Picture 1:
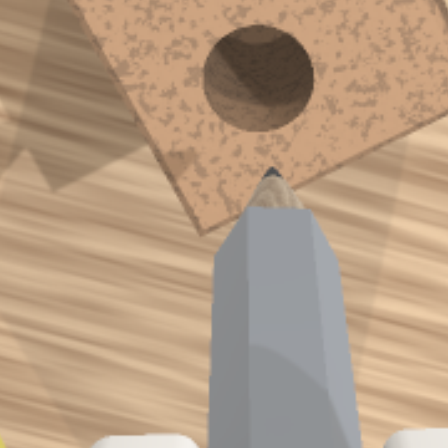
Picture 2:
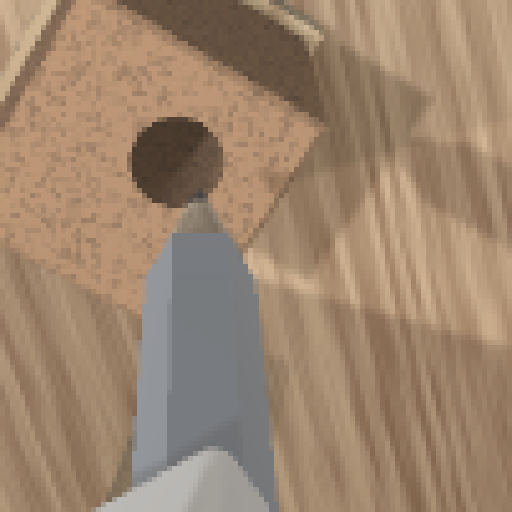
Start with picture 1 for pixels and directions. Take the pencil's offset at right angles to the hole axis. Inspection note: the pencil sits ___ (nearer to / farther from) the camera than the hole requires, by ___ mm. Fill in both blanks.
Farther from, 3.8 mm

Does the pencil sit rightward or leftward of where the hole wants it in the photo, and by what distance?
Rightward, 1.0 mm

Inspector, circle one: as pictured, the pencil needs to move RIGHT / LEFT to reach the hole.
Left

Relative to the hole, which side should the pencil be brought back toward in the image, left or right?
Left
